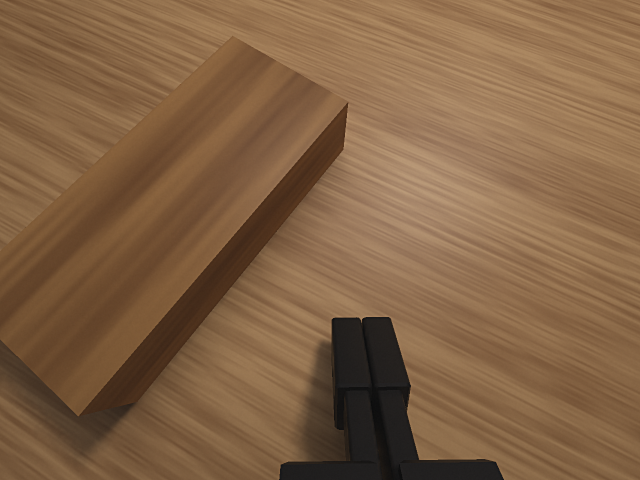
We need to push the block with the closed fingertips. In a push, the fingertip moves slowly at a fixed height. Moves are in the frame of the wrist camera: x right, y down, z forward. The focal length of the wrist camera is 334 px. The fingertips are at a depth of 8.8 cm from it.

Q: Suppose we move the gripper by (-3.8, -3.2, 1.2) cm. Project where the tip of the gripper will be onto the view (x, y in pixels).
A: (228, 216)

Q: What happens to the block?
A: It slides, and turns counterclockwise by about 15° (seen from above).
